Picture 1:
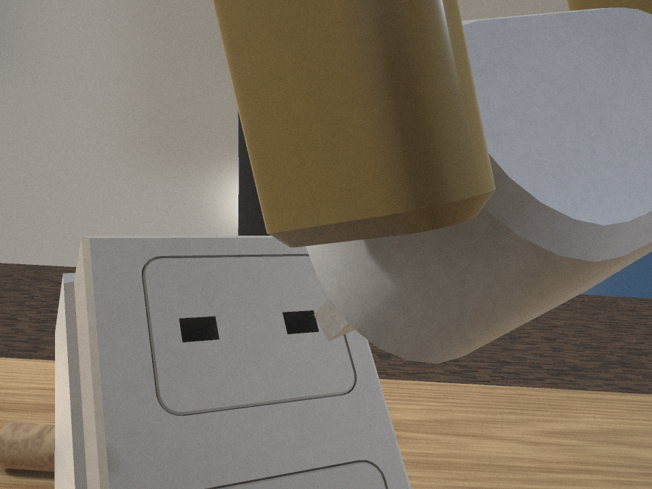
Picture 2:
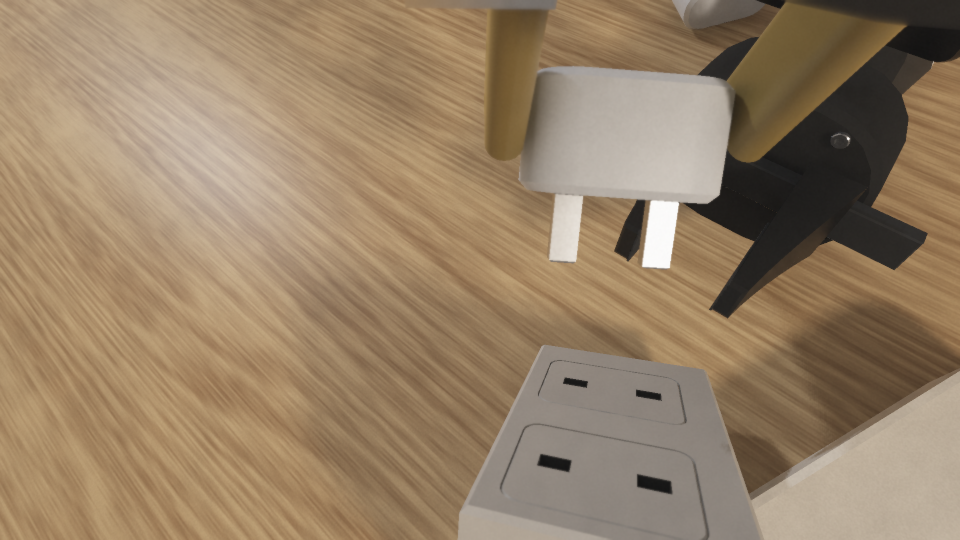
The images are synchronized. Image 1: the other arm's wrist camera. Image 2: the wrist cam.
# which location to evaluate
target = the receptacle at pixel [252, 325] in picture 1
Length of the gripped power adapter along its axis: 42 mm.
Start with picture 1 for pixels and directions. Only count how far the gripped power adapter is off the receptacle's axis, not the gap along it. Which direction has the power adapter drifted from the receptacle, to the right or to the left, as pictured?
It has drifted to the right.
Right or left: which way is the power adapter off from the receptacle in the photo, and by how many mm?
Right, 8.8 mm
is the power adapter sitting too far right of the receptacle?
yes
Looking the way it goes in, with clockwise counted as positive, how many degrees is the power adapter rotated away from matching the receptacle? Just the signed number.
-17
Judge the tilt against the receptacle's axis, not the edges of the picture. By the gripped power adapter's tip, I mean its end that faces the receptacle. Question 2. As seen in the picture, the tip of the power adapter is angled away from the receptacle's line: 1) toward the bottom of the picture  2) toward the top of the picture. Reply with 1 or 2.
2
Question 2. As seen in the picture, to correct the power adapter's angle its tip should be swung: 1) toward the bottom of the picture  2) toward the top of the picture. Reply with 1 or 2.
1
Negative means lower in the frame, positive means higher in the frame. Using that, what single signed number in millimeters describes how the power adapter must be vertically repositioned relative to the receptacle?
+14.3 mm
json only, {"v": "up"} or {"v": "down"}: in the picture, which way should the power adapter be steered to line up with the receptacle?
{"v": "up"}
